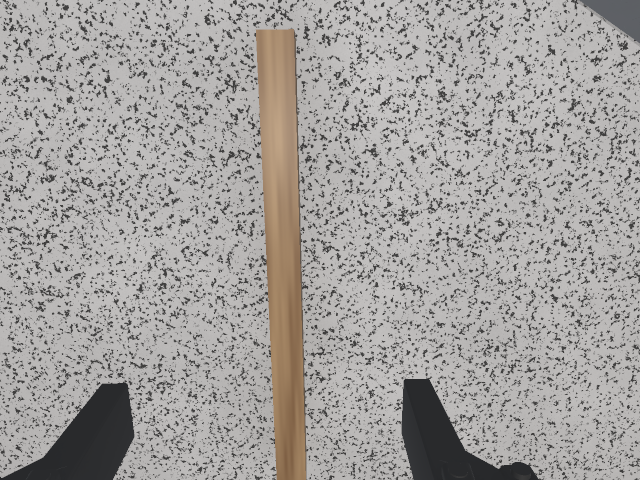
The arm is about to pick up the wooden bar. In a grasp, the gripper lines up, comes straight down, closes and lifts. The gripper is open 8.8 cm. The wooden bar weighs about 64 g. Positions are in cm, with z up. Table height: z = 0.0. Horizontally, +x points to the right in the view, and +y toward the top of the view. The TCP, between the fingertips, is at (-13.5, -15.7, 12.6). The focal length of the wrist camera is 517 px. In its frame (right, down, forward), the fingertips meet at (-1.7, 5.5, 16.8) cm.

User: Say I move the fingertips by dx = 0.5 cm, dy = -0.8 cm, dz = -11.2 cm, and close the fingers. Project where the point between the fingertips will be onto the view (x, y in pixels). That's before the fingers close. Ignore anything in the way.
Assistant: (293, 296)

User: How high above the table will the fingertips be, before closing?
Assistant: 1.4 cm

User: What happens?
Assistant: It's held firmly, and lifts cleanly.

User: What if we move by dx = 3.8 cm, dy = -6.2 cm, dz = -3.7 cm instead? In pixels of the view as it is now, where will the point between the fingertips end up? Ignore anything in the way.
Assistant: (366, 479)

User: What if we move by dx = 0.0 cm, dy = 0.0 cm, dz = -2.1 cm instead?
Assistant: (272, 373)

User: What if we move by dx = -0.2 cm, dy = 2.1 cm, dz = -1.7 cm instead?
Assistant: (263, 327)

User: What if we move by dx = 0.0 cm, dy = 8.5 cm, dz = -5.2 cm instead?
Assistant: (271, 129)
